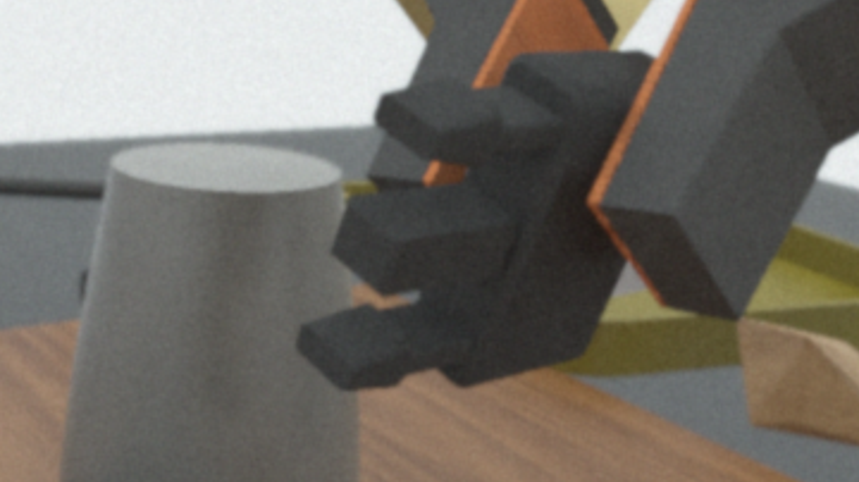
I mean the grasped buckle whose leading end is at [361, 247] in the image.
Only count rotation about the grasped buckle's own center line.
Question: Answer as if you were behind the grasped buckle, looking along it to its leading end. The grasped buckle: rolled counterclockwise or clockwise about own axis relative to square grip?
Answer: counterclockwise

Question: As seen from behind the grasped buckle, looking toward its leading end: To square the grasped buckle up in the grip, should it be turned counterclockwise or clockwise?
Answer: clockwise

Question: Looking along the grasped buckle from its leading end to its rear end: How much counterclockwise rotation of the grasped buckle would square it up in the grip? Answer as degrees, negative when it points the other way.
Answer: 24

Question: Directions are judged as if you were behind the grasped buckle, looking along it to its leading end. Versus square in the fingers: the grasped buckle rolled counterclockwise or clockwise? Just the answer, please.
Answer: counterclockwise

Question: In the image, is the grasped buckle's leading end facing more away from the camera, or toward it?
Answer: toward
